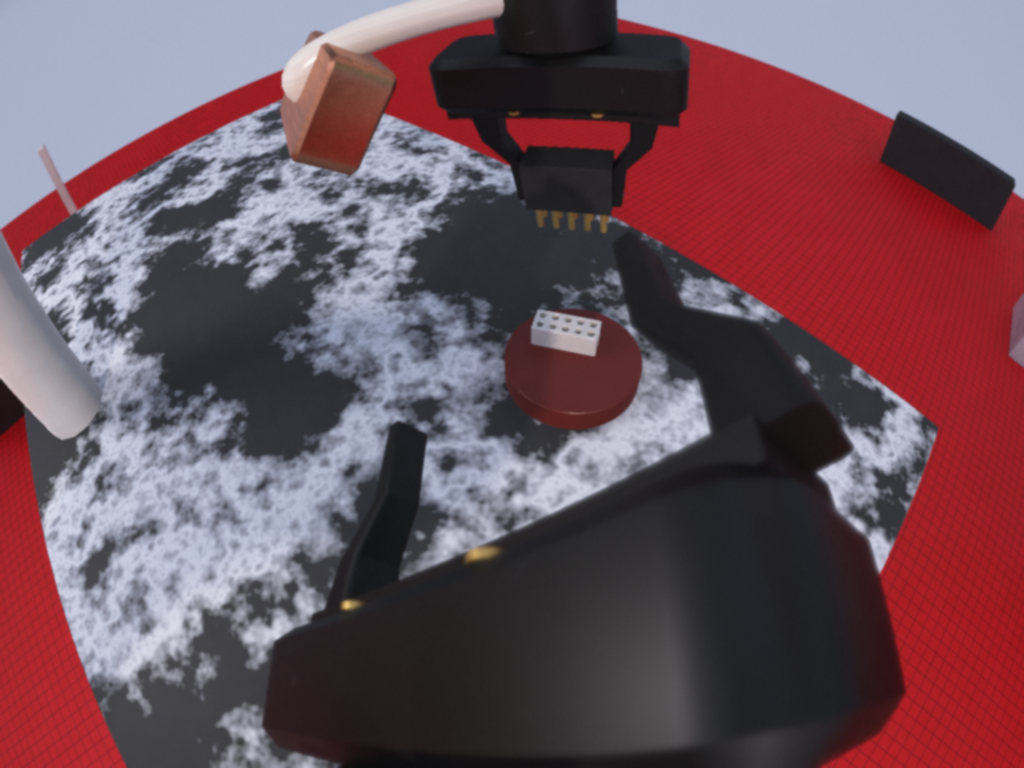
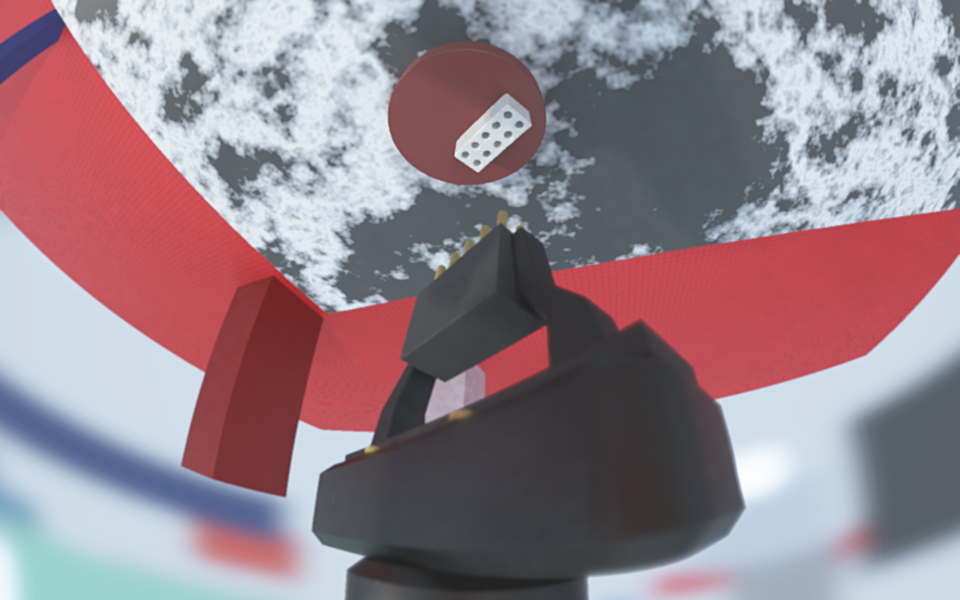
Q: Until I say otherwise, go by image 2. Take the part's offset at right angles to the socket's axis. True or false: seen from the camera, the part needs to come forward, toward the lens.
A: False

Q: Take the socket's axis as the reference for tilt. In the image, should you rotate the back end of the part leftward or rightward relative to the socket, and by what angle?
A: Rightward, 3°

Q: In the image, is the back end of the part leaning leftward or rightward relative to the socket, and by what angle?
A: Leftward, 3°

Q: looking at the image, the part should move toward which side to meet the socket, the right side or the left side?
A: the right side

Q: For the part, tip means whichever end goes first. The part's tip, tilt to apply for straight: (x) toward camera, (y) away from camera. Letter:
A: x

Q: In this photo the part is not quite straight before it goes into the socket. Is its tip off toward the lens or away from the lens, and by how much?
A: Away from the lens, 10°
